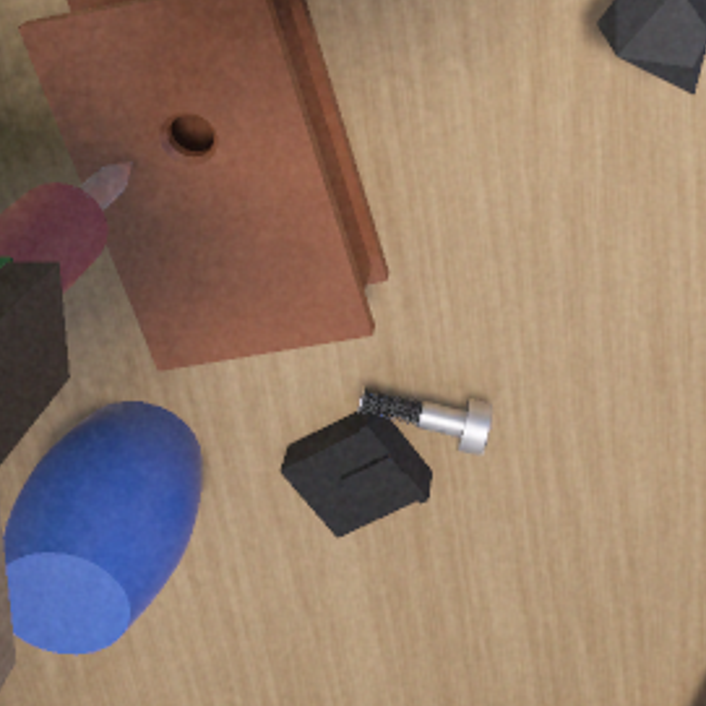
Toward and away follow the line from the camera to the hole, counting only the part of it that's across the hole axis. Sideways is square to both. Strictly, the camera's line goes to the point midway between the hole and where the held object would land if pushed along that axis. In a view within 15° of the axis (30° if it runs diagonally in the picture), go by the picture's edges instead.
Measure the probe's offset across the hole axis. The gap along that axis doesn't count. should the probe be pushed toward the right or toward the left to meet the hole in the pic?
toward the right

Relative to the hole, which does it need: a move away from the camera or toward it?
toward

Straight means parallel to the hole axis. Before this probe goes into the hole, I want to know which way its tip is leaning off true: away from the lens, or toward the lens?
Away from the lens

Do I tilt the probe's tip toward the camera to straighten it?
Yes.

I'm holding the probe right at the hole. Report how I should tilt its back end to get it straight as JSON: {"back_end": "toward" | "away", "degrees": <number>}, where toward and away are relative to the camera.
{"back_end": "away", "degrees": 8}
